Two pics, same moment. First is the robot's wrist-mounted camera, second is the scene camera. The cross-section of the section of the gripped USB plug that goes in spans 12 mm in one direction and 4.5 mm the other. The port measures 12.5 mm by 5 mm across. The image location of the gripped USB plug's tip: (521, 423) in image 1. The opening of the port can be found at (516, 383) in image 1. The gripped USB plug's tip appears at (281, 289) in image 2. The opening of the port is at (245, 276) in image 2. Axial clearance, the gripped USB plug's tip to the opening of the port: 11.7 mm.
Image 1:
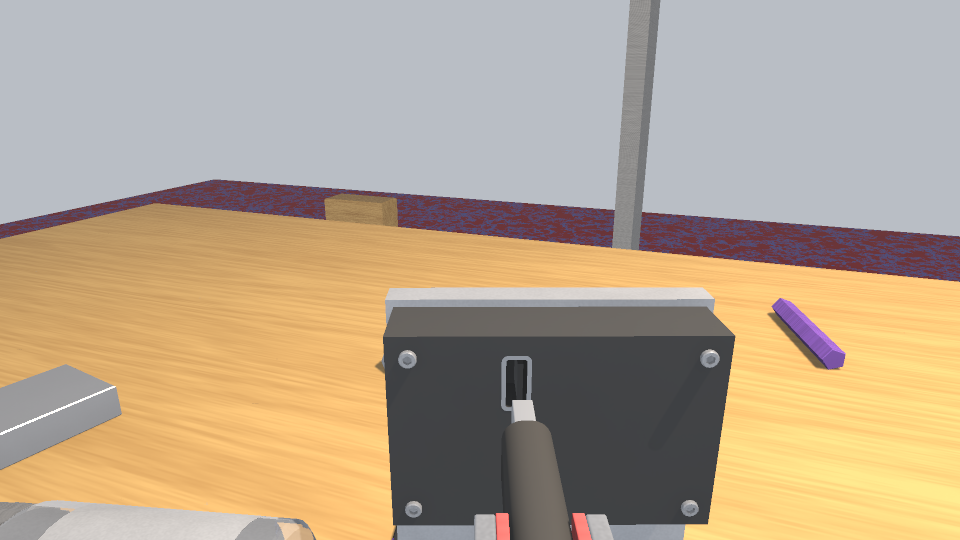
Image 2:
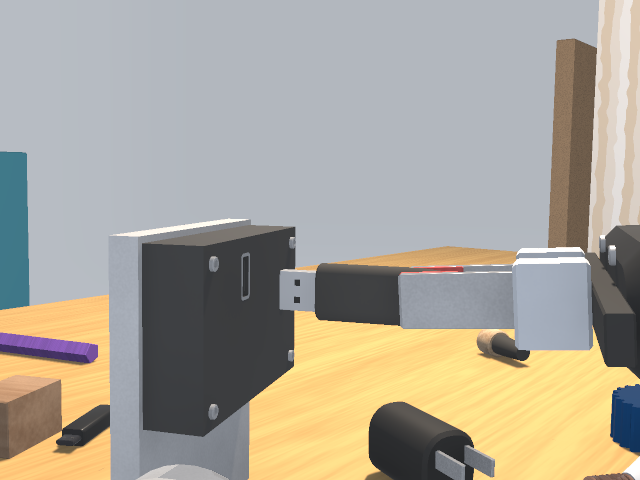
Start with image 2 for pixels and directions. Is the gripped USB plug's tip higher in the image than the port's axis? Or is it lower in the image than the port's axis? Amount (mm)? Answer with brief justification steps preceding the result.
Tip at (281, 289), port at (245, 276)
Gap along the axis ≈ 11.7 mm
Pushed straight in, it lands at (246, 287)
Its miss has a component of 10.6 px toward the bottom of the picture
Scale that way ≈ 3.22 px/mm
Offset = 10.6 / 3.22 = 3.3 mm
=> 3.3 mm lower
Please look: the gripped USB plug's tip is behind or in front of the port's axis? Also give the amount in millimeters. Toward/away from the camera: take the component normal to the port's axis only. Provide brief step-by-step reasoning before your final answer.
Image 2: tip at (281, 289), port at (245, 276)
Image 1: tip at (521, 423), port at (516, 383)
Let g be the gap along the axis, d the offset away from image 2's camera, and s the offset downward in image 2
s ≈ 3.3 mm
In image 2 it looks 11.3 mm out along the axis: 0.93 g + 0.36 d = 11.3
In image 1 it looks 0.0 mm across the axis (right is positive): 0.96 d - 0.29 s = 0.0
Solving: g = 11.8 mm, d = 1.0 mm
=> 1.0 mm behind
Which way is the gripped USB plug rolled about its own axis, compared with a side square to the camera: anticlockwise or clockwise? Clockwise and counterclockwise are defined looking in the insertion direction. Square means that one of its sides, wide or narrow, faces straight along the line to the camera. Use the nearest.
anticlockwise
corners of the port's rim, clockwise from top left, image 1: (506, 360), (527, 360), (526, 407), (505, 407)
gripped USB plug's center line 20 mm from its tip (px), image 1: (529, 481)
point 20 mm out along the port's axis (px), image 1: (522, 431)
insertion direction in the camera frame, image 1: [-0.01, -0.32, 0.95]
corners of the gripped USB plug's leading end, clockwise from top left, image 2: (279, 270), (284, 268), (283, 307), (279, 309)
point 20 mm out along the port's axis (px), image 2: (307, 279)
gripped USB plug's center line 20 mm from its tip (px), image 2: (344, 292)
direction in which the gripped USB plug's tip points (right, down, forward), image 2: [-0.96, -0.04, 0.27]
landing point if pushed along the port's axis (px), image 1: (518, 396)
